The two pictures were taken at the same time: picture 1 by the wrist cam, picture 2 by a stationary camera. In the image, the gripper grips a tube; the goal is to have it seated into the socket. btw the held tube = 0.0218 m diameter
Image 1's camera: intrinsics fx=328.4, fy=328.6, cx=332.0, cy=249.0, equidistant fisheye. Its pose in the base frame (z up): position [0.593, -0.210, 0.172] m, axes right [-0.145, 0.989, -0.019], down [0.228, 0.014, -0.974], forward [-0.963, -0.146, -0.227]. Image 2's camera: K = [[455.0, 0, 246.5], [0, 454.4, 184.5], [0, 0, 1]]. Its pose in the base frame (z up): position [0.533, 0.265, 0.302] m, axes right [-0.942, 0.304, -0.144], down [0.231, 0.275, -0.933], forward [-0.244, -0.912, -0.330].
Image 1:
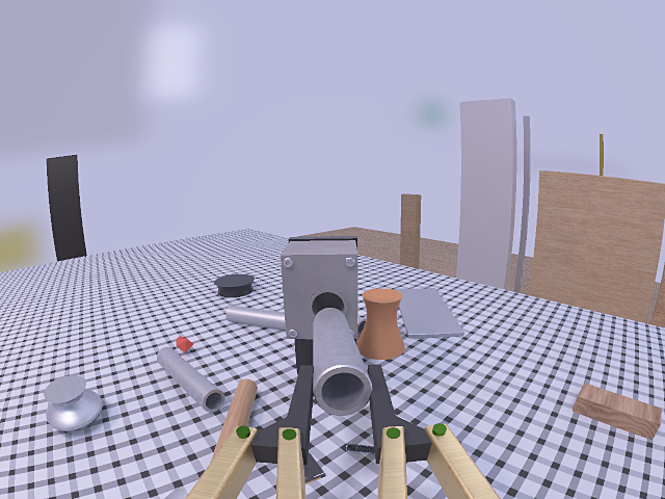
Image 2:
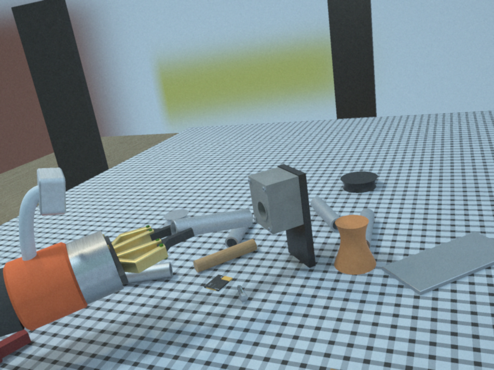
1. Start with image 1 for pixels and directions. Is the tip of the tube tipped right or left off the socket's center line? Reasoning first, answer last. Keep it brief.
Tip at (330, 323)
50 mm back along its center line: (334, 349)
If it were straight, that would be at (326, 365)
The difference has a component of 6.6 px right
At about 1.96 px/mm, that's 6.6 / 1.96 = 3.4 mm
Its tail end leans asin(3.4 / 50) = 4° that way, so its tip points left
So: Left
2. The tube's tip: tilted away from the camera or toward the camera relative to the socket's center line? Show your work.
Tip at (330, 323)
50 mm back along its center line: (334, 349)
If it were straight, that would be at (326, 365)
The difference has a component of 16.1 px toward the camera
At about 1.63 px/mm, that's 16.1 / 1.63 = 9.9 mm
Its tail end leans asin(9.9 / 50) = 11° that way, so its tip points away from the camera
So: Away
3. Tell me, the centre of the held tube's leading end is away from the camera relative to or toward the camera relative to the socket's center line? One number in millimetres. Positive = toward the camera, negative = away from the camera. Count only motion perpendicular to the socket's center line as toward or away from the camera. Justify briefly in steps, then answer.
Image 1: tip at (330, 323), socket at (328, 307)
Image 2: tip at (248, 217), socket at (261, 210)
Let g be the gap along the axis, d the offset away from image 1's camera, and s the offset to the right in image 1
s ≈ 2.5 mm
In image 1 it looks 10.6 mm out along the axis: 0.4 g + 0.92 d - 0.01 s = 10.6
In image 2 it looks 18.9 mm out along the axis: 0.93 g + 0.18 d - 0.31 s = 18.9
Solving: g = 20.7 mm, d = 2.6 mm
So: -2.6
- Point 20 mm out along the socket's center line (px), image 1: (326, 319)
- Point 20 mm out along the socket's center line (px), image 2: (247, 214)
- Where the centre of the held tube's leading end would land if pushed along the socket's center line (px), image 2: (262, 212)
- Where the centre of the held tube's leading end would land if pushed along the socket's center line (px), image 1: (331, 311)
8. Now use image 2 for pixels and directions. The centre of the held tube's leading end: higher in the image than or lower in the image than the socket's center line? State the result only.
Lower
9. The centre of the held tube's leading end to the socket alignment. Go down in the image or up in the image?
Up
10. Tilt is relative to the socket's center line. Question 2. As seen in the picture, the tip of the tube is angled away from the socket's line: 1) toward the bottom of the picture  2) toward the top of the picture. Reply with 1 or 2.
1
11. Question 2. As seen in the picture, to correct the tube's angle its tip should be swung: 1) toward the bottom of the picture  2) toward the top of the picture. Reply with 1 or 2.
2
